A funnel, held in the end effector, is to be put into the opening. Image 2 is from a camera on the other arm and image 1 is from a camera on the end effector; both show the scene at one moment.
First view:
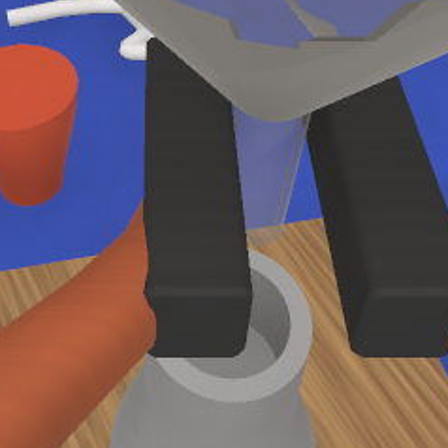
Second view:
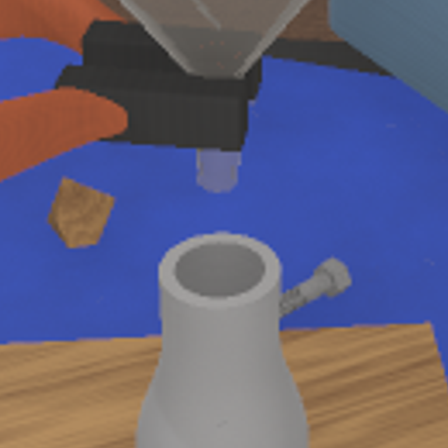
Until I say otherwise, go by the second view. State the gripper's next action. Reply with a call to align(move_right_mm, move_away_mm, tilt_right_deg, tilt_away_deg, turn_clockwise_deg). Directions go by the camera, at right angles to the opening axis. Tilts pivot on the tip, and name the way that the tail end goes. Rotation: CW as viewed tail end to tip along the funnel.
align(0.0, 1.8, 0, 0, 0)
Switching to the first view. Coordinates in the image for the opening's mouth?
(228,316)
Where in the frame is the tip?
(253,221)
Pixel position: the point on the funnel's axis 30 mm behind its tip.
(279,31)
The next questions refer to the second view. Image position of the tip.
(218,181)
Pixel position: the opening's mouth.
(220,269)
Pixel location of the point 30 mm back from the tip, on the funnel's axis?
(215,31)
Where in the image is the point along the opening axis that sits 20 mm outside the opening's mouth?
(218,183)
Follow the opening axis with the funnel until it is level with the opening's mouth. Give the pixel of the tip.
(219,274)
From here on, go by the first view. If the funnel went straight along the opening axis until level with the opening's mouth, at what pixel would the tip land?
(240,314)
